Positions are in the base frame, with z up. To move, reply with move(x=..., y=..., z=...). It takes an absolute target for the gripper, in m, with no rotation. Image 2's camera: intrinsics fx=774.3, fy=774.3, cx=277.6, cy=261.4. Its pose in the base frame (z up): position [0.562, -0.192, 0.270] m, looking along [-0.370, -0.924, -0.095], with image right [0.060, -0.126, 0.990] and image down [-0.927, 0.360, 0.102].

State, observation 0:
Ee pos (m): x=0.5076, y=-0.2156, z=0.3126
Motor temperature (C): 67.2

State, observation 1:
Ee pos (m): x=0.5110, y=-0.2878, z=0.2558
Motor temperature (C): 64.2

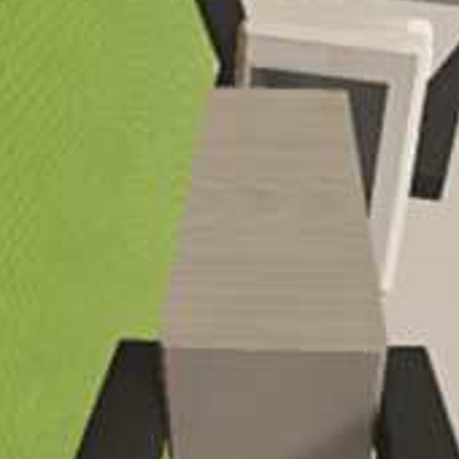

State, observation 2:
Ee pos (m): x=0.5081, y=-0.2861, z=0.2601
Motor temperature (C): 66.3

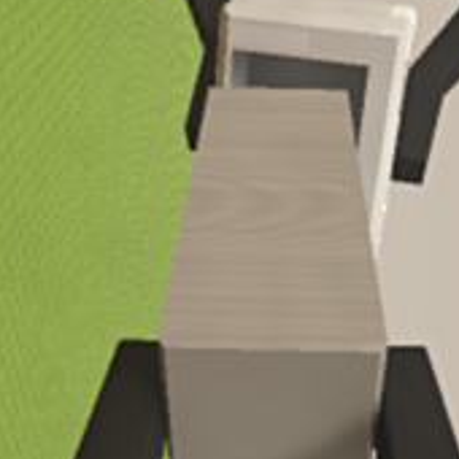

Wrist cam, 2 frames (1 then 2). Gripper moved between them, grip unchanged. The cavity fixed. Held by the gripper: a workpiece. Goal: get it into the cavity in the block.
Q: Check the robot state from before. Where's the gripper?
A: x=0.5081, y=-0.2861, z=0.2601
